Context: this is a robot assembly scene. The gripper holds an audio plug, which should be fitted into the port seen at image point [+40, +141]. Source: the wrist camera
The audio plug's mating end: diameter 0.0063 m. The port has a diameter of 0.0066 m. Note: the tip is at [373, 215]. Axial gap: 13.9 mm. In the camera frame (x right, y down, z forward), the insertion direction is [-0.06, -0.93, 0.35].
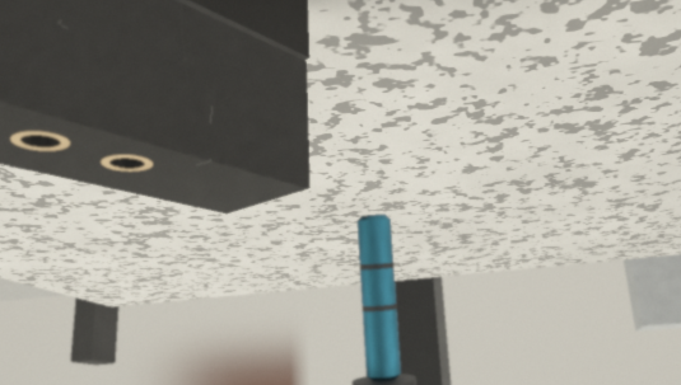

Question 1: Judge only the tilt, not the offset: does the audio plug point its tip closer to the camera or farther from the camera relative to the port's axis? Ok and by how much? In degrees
12.3° closer

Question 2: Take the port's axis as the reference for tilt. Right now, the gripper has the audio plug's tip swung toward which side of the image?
Left

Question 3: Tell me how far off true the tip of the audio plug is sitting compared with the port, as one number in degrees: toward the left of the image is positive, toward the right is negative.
3.0°

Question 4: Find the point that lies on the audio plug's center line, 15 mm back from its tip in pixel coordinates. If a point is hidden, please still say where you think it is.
[378, 296]

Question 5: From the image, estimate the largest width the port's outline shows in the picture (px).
41

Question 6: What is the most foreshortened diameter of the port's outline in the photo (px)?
13

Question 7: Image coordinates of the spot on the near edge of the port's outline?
[36, 134]

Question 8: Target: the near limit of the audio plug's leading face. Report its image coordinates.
[376, 214]

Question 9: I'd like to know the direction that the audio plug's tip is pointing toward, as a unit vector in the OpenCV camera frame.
[-0.06, -0.99, 0.14]

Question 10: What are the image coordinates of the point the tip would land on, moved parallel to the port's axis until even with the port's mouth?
[369, 145]

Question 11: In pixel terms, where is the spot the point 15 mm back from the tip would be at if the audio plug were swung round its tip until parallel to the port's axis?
[378, 295]
